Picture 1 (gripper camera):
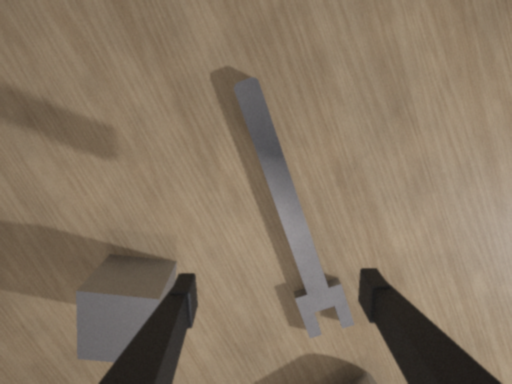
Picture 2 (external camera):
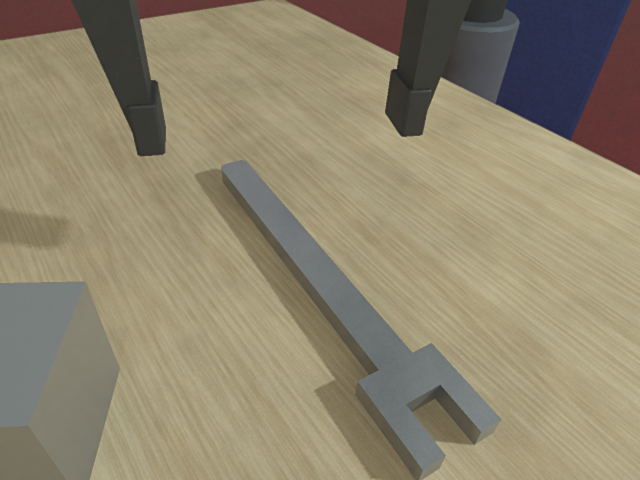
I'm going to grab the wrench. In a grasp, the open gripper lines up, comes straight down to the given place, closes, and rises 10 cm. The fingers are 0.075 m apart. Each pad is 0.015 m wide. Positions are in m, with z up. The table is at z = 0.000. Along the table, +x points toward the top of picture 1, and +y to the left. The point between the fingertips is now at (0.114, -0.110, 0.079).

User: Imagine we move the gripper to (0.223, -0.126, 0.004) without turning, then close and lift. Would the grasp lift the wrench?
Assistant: No.
